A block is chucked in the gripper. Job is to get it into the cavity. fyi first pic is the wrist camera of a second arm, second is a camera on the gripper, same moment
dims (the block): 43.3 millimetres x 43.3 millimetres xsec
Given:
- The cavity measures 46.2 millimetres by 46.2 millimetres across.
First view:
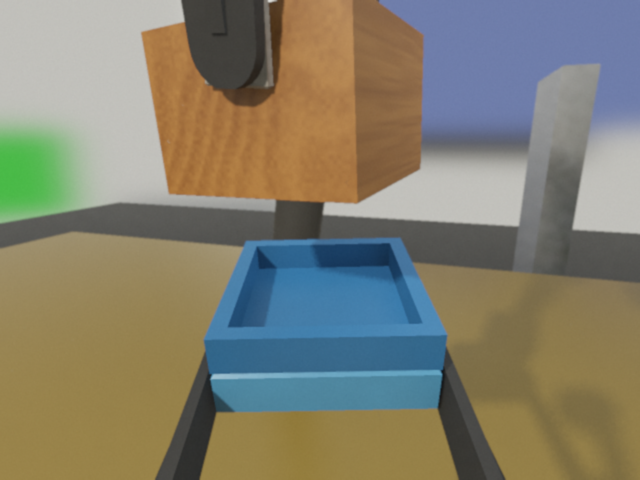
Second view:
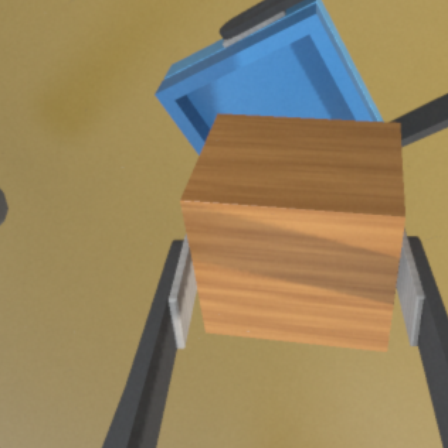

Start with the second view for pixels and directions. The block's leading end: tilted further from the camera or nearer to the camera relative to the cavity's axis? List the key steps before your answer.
If it were straight, the block would be seen about 37° from end-on
It's seen about 42° from end-on
Its tail end leans 42 - 37 = 5° further from the camera, so its leading end points nearer to the camera
=> nearer
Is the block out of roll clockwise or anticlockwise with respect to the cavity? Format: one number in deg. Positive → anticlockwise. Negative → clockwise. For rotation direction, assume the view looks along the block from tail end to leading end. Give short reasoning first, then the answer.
Across its leading end, its midline runs from (226, 181) to (392, 192)
Matched to the cavity, that would run from (238, 209) to (385, 161)
So it's rolled about 27° clockwise
=> -27
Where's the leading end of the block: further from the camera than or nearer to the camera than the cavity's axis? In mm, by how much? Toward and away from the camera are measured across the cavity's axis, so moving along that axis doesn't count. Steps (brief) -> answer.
The second view: leading end at (307, 186), cavity at (277, 129)
The first view: leading end at (306, 180), cavity at (323, 277)
Let g be the gap along the axis, d the offset away from the second view's camera, and s the offset to the right in the second view
s ≈ 9.8 mm
In the second view it looks 14.0 mm out along the axis: 0.51 g + 0.86 d - 0.05 s = 14.0
In the first view it looks 22.8 mm out along the axis: 0.87 g + 0.26 d - 0.42 s = 22.8
Solving: g = 31.5 mm, d = -1.8 mm
=> nearer, 1.8 mm
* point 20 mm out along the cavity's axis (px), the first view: (322, 212)
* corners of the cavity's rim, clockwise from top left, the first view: (256, 245), (389, 243), (423, 323), (227, 327)
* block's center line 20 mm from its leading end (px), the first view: (300, 89)
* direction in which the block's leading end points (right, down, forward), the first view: [0.05, 0.95, 0.29]
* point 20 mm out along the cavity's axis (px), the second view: (272, 165)
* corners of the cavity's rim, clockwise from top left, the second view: (174, 100), (309, 34), (375, 156), (250, 206)
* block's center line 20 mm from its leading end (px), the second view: (298, 243)
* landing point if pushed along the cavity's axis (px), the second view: (309, 126)
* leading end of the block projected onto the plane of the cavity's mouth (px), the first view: (310, 294)
